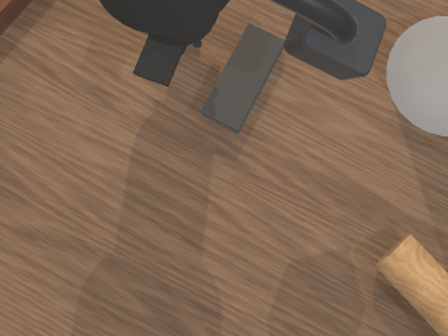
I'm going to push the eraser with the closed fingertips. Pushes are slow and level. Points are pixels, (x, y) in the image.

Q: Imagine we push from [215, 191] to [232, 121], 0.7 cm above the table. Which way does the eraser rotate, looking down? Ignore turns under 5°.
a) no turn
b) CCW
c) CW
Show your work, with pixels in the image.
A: In the image, it goes mostly up.
The center of mass is at [243, 78].
The push's line passes through the center of mass.
Pushing up, through the center of mass, slides it with almost no turn.
Answer: a
